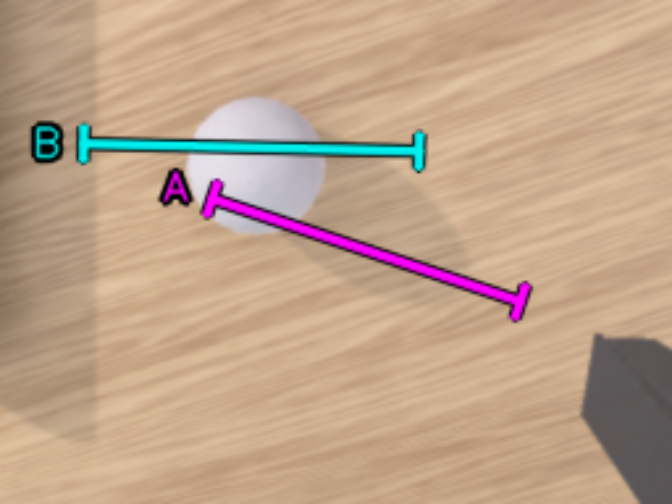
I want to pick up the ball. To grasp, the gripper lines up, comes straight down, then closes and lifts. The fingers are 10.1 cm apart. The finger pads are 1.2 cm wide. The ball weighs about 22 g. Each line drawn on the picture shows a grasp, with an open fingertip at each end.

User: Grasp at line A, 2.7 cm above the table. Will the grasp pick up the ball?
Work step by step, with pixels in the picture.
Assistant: Open fingertips: (212, 198) and (520, 301)
Way in: a finger hits the ball at (213, 192).
Answer: No.
